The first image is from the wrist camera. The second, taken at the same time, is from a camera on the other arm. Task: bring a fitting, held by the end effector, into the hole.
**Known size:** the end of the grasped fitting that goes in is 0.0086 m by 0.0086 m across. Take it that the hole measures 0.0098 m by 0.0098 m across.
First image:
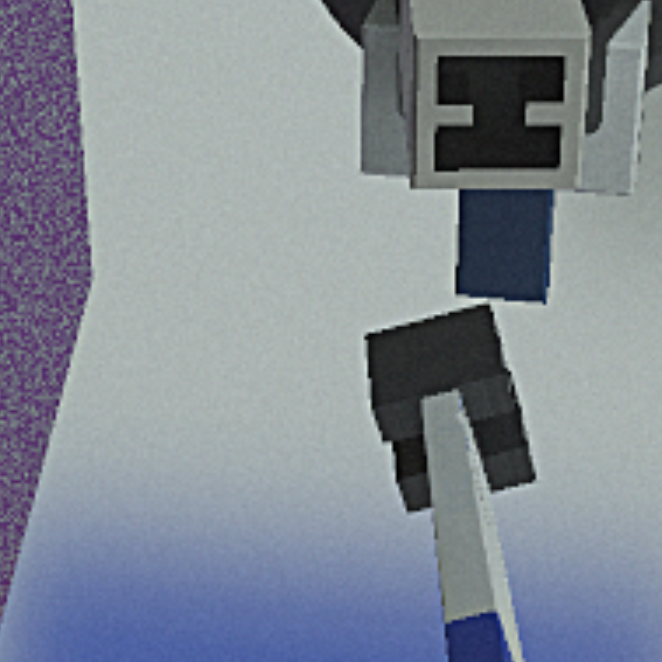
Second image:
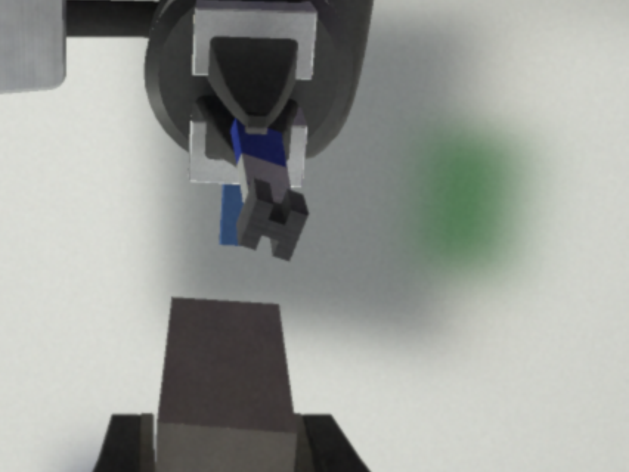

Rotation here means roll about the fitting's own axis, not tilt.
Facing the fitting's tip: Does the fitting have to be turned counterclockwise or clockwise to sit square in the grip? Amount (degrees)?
Counterclockwise, 16°

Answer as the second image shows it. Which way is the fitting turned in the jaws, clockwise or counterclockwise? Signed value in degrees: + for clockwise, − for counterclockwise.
16

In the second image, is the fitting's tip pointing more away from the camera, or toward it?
Toward

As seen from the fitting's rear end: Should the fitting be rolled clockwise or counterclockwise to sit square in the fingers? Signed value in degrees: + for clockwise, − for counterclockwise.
16

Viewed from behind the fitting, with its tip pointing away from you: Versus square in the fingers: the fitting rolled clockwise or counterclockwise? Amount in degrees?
Counterclockwise, 16°
